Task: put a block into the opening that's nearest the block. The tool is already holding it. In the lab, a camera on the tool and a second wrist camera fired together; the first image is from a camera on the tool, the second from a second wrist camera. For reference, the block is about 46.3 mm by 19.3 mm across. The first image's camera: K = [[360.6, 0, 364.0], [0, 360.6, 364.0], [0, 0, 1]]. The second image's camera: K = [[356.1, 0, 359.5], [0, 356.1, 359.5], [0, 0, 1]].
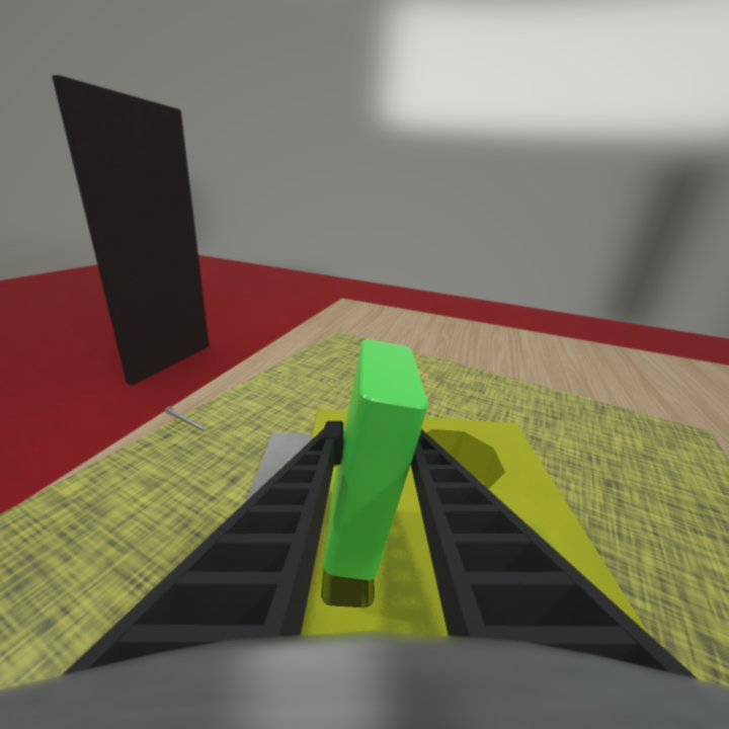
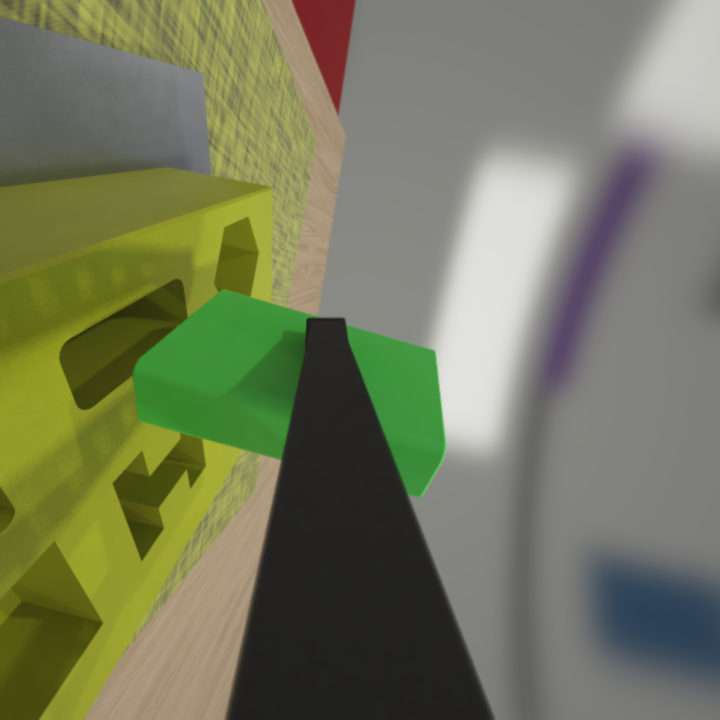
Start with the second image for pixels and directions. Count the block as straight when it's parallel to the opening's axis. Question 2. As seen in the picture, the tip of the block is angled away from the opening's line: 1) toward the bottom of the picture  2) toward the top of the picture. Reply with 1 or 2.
2
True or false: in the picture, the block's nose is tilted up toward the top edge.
True
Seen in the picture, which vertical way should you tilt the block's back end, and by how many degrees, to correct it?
Up, 4°
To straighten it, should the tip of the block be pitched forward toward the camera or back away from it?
The tip should be pitched back away from the camera.
